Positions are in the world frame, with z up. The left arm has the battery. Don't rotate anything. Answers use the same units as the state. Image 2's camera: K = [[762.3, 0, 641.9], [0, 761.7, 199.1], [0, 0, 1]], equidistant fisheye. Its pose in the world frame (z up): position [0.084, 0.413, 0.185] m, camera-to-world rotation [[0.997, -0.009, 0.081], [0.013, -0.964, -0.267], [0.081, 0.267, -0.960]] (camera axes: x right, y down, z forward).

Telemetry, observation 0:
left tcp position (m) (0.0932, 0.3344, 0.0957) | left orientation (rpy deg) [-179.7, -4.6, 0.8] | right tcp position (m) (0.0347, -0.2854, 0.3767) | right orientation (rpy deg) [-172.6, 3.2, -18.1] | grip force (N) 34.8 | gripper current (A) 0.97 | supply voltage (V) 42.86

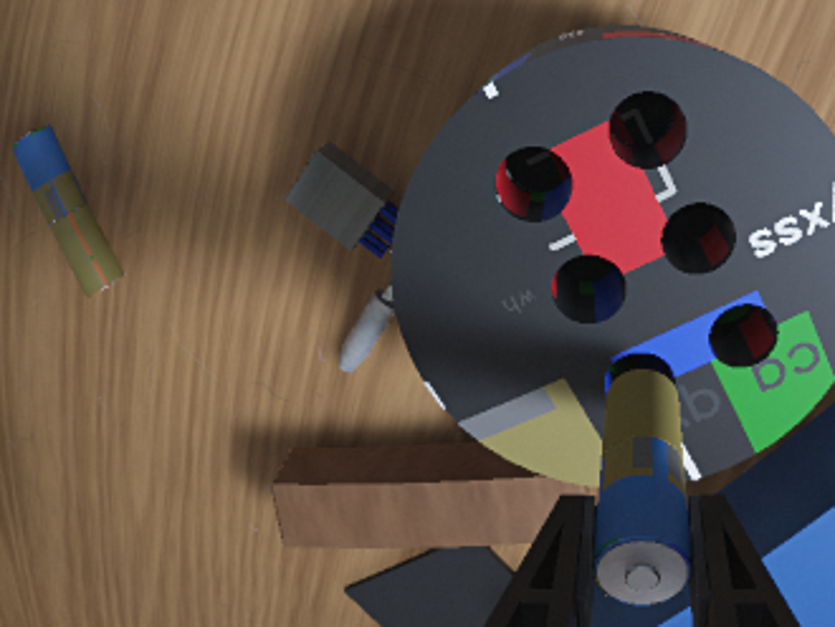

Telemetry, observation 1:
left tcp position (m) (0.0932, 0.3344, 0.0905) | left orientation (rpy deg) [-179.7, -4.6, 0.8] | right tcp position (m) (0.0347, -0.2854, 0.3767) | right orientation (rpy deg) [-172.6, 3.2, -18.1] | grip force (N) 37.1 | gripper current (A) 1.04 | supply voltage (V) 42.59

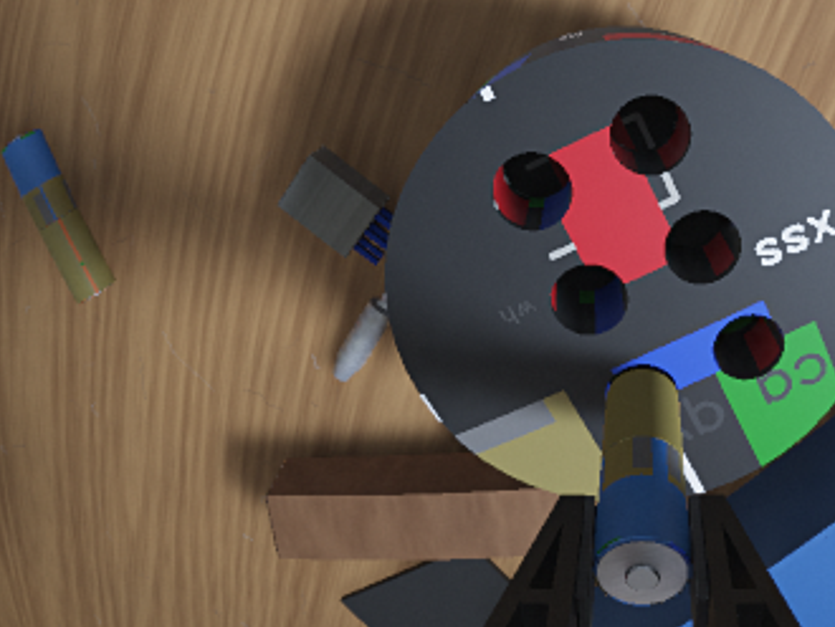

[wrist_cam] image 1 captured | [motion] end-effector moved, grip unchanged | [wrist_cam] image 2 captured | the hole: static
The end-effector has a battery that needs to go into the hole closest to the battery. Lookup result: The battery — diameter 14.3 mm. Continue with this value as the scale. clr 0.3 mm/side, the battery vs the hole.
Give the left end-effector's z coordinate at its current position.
0.0905 m

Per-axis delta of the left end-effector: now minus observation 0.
(0.0000, 0.0000, -0.0052)
